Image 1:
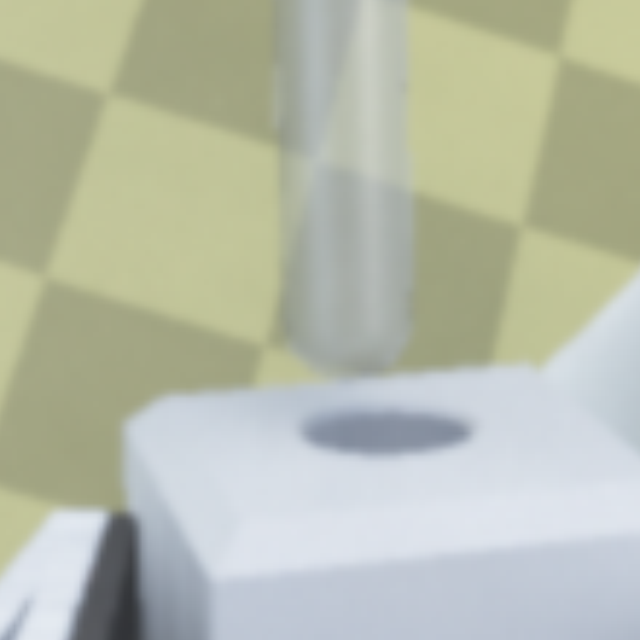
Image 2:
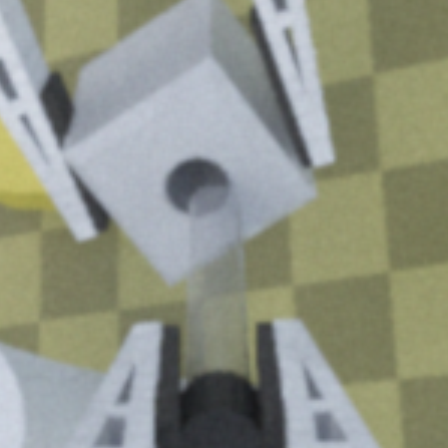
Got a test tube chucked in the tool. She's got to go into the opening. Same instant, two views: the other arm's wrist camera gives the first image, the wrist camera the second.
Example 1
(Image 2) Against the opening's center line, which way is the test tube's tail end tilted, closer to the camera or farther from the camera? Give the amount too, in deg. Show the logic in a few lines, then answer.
If it were straight, the test tube would be seen about 27° from end-on
It's seen about 28° from end-on
Its tail end leans 28 - 27 = 1° farther from the camera, so its tip points closer to the camera
Final answer: Farther, 1 degree

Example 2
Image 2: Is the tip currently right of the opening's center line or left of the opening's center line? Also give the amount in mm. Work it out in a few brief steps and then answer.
Tip at (214, 198), opening at (197, 188)
Gap along the axis ≈ 3.2 mm
Pushed straight in, it lands at (214, 189)
Its miss has a component of 16.4 px right
Scale that way ≈ 5.9 px/mm
Offset = 16.4 / 5.9 = 2.8 mm
Final answer: Right, 2.8 mm
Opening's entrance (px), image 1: (387, 427)
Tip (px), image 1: (347, 377)
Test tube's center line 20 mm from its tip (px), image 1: (342, 74)
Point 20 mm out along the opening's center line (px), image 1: (382, 125)
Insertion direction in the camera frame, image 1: [0.02, 0.99, 0.17]
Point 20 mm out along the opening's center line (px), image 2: (197, 247)
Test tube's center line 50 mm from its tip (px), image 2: (218, 378)
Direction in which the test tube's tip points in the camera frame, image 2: [-0.01, -0.40, 0.92]
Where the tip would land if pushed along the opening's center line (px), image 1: (348, 423)

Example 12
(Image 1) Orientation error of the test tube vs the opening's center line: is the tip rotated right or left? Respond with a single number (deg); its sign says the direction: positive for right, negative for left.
0

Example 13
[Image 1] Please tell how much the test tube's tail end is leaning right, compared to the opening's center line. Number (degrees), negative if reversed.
0
